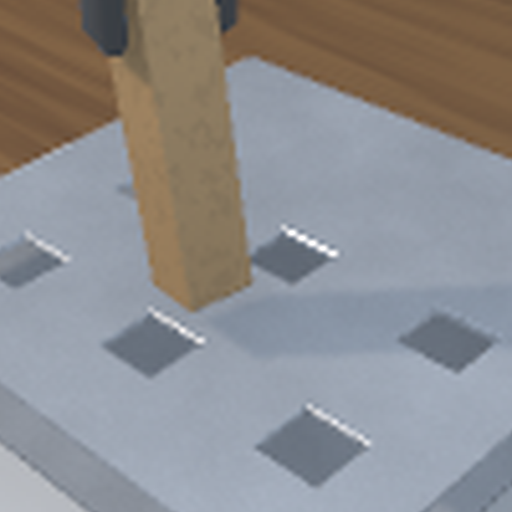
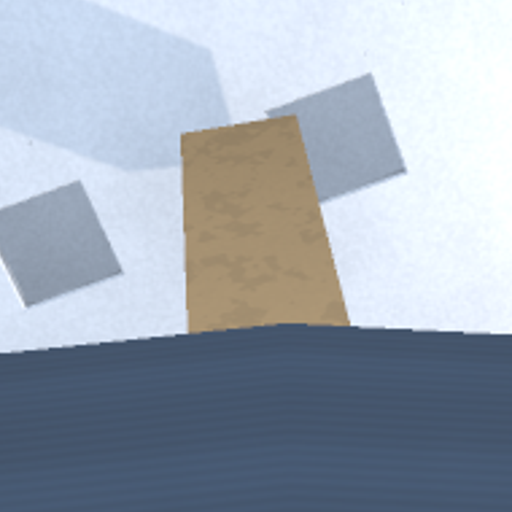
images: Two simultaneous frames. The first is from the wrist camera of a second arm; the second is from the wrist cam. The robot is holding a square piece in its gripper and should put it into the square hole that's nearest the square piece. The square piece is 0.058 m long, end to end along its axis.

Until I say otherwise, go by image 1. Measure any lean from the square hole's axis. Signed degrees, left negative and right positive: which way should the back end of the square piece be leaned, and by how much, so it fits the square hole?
+7°

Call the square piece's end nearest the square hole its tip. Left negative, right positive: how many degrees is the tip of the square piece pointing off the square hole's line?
7°

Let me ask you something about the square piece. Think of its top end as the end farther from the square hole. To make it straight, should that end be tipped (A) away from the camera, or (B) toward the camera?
B

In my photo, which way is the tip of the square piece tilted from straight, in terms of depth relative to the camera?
Toward the camera

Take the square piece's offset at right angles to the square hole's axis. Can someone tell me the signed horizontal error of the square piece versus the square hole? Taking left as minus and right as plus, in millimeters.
+10 mm

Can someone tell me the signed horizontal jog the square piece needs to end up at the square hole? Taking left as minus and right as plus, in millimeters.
-10 mm

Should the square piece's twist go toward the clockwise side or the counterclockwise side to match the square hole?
counterclockwise

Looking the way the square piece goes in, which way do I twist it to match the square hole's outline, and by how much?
Counterclockwise, 12°

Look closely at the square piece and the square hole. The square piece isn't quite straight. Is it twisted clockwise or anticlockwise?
clockwise

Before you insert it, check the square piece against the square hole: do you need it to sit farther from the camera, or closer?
Closer

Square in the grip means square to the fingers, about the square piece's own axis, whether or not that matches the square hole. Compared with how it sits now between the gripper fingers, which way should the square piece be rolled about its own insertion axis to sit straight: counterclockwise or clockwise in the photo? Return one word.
clockwise

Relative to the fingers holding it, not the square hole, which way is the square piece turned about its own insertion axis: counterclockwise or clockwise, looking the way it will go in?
Counterclockwise

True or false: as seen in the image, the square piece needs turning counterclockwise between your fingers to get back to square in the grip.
False
